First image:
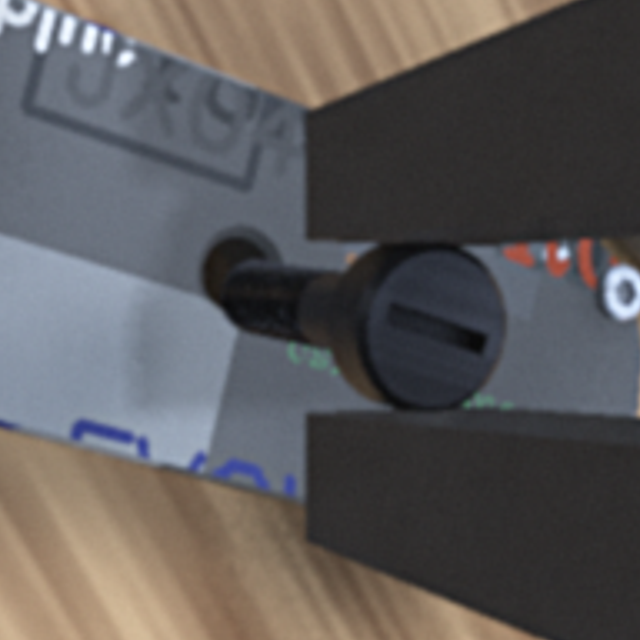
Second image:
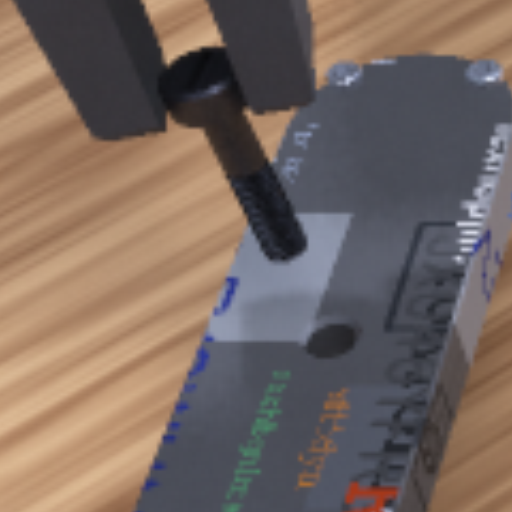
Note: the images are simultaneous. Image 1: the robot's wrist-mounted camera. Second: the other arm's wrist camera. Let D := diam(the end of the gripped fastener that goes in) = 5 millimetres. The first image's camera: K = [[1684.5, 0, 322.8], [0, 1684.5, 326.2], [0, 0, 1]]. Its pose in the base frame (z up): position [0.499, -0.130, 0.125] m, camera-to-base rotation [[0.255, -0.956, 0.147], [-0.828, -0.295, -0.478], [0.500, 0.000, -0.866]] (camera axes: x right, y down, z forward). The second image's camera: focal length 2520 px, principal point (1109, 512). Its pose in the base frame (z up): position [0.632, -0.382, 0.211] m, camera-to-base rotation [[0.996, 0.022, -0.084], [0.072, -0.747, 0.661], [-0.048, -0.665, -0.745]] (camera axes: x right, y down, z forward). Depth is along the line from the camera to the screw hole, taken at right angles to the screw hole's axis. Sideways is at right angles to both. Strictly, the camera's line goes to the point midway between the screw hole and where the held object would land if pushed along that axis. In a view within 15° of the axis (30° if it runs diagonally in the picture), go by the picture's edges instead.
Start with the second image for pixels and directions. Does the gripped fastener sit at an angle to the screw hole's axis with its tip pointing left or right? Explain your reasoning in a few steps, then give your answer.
Tip at (287, 249)
20 mm back along its center line: (216, 106)
If it were straight, that would be at (232, 109)
The difference has a component of 13.9 px left
At about 9.76 px/mm, that's 13.9 / 9.76 = 1.4 mm
Its tail end leans asin(1.4 / 20) = 4° that way, so its tip points right
Answer: Right

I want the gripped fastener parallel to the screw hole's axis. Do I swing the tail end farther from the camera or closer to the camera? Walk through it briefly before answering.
Tip at (287, 249)
20 mm back along its center line: (216, 106)
If it were straight, that would be at (232, 109)
The difference has a component of 9.1 px farther from the camera
At about 5.65 px/mm, that's 9.1 / 5.65 = 1.6 mm
Its tail end leans asin(1.6 / 20) = 5° that way, so its tip points closer to the camera
Answer: Closer

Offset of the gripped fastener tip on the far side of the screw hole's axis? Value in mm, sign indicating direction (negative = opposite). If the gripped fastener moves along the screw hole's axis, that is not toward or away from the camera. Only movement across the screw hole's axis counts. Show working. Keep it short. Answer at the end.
The second image: tip at (287, 249), screw hole at (329, 336)
The first image: tip at (252, 296), screw hole at (241, 275)
Let g be the gap along the axis, d the offset away from the second image's camera, and s the offset to the right in the second image
s ≈ -0.8 mm
In the second image it looks 10.6 mm out along the axis: 0.76 g + 0.65 d = 10.6
In the first image it looks 0.7 mm out along the axis: 0.46 g - 0.88 d - 0.14 s = 0.7
Solving: g = 10.0 mm, d = 4.6 mm
Answer: +4.6
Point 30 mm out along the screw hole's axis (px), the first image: (477, 261)
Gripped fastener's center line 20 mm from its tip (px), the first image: (395, 322)
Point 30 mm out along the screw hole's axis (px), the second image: (249, 132)
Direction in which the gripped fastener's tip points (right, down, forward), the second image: [0.15, 0.69, 0.71]
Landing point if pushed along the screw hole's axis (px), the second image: (312, 314)
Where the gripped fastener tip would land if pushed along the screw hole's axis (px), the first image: (188, 298)
